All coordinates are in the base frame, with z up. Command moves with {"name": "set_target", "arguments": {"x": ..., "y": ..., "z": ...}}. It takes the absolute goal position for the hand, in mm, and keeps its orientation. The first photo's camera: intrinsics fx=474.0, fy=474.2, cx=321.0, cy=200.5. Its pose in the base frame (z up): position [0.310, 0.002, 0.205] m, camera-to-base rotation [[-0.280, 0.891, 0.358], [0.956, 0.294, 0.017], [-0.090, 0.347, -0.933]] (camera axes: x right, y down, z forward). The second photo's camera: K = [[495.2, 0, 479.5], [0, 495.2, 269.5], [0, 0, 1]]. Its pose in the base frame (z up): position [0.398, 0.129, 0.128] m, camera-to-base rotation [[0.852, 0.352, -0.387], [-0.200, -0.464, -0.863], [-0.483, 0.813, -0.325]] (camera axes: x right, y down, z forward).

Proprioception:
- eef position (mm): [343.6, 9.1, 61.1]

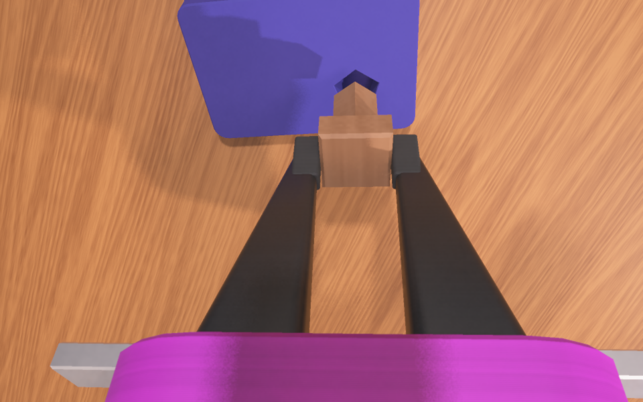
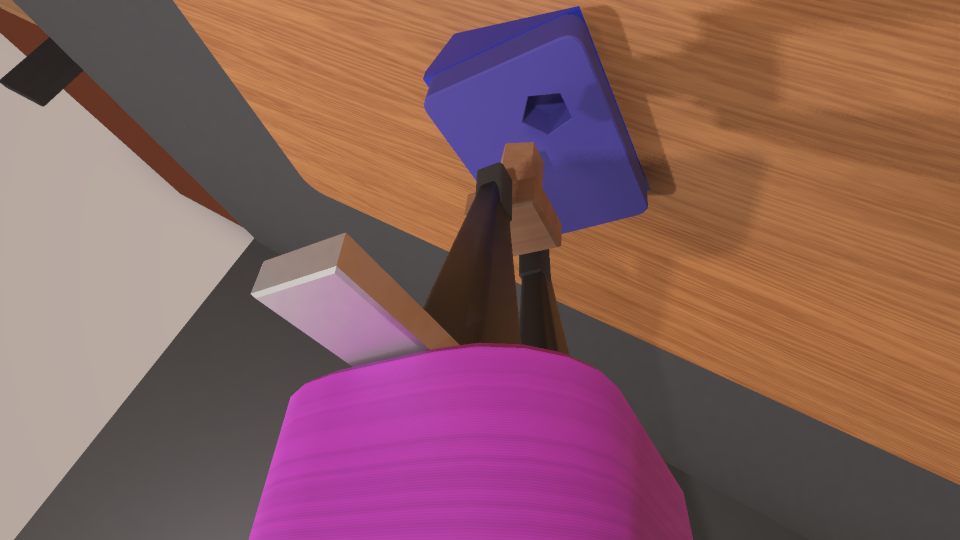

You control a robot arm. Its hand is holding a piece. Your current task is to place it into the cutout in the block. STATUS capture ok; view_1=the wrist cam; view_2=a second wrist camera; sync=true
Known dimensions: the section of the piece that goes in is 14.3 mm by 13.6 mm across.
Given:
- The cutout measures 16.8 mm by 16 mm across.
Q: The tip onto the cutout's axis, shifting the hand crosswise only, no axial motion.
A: {"name": "set_target", "arguments": {"x": 350.2, "y": 11.7, "z": 57.7}}
